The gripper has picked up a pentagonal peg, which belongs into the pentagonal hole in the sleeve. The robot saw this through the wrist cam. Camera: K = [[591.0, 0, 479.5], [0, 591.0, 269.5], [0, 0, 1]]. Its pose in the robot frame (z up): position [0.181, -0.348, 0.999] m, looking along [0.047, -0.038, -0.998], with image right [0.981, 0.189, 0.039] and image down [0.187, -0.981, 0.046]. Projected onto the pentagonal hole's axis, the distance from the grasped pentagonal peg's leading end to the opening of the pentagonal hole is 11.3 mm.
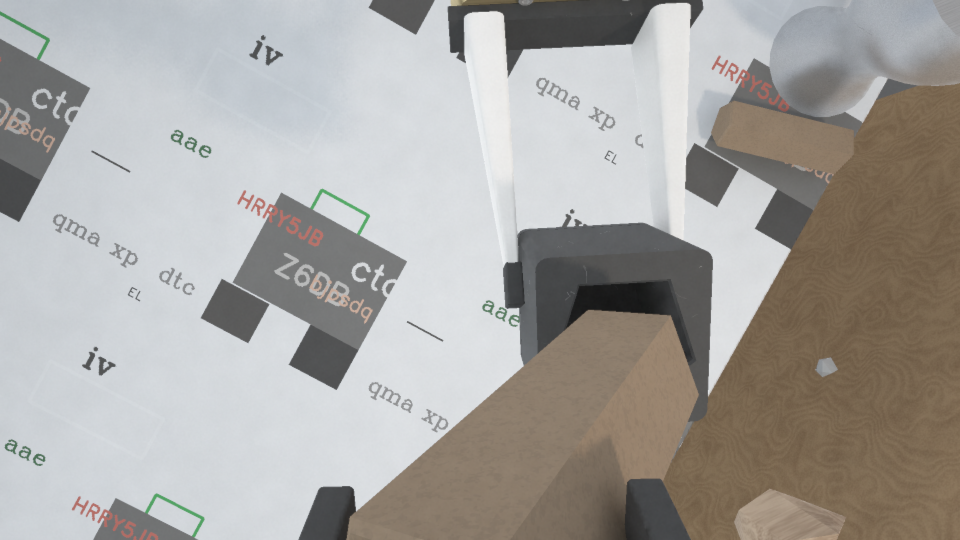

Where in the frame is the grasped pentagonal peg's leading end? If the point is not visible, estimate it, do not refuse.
(630,364)
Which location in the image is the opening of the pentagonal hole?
(624,342)
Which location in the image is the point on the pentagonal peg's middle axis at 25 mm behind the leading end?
(600,405)
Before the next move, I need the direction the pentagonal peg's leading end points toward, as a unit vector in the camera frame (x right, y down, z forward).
[0.48, -0.23, 0.85]
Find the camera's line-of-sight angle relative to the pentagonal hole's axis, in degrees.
25
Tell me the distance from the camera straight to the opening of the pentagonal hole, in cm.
16.7 cm
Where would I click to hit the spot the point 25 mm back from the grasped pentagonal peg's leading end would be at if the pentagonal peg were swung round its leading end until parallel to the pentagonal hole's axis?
(664,407)
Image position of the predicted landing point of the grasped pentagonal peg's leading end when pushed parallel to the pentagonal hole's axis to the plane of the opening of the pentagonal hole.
(619,348)
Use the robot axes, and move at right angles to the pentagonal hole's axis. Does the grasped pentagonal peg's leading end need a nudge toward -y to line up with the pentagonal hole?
no
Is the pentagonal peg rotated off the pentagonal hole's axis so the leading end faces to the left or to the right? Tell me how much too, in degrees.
31° right
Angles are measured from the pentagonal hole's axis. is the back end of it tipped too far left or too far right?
left
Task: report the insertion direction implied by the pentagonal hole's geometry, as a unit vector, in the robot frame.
[-0.03, 0.17, -0.99]
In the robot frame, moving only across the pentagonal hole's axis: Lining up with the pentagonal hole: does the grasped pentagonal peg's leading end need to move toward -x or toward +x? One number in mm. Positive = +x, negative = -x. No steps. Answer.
0.9
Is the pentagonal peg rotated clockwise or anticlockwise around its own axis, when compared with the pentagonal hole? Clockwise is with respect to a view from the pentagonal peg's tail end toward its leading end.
anticlockwise
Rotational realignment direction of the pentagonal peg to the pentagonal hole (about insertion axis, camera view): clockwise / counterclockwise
clockwise
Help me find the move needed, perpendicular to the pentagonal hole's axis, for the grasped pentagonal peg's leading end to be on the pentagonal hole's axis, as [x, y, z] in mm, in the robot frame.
[0.9, 2.0, 0.3]
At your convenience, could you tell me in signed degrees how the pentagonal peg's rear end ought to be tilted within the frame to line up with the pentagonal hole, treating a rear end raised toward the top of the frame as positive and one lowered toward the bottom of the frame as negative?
+2°
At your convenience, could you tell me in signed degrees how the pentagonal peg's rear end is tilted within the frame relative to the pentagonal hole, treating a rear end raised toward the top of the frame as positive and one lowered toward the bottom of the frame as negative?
-2°
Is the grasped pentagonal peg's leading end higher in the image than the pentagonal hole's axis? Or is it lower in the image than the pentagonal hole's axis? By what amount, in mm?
1.8 mm lower
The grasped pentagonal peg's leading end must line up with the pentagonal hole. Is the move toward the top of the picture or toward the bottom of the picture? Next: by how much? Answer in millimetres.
1.8 mm up
